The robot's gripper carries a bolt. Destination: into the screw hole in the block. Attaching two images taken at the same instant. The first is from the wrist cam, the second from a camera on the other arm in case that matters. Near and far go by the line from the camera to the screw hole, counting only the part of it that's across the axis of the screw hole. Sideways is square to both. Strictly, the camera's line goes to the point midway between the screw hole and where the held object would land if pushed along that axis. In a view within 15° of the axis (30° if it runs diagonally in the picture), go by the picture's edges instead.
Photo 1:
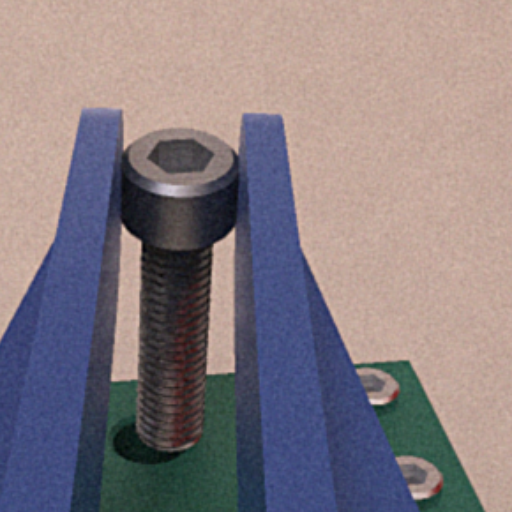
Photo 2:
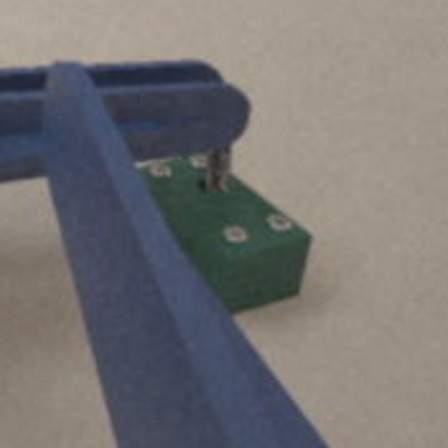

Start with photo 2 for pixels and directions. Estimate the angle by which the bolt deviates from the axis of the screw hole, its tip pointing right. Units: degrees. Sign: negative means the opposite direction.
5
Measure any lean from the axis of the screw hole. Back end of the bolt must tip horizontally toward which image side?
Right
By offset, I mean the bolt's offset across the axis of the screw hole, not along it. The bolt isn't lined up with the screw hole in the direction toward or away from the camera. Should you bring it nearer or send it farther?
Farther
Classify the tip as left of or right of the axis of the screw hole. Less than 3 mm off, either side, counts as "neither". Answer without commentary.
neither
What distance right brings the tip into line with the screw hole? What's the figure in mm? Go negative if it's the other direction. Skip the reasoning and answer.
-2
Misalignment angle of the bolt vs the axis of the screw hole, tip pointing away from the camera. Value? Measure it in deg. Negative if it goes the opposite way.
4
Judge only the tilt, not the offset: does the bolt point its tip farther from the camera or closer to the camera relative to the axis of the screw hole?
farther
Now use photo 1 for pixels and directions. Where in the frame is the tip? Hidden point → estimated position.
(169, 429)
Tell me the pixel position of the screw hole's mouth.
(149, 438)
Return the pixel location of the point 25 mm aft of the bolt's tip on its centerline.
(179, 193)
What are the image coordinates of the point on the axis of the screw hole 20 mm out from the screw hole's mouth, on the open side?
(154, 237)
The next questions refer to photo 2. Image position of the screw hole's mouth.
(211, 185)
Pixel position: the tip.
(217, 187)
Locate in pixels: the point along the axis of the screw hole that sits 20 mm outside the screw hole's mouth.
(223, 117)
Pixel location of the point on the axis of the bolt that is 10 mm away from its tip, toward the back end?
(219, 154)
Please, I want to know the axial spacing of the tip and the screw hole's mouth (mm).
0 mm
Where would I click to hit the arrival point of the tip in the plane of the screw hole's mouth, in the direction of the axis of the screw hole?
(217, 188)
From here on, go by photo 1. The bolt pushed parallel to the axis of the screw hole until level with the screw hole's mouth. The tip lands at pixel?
(169, 434)
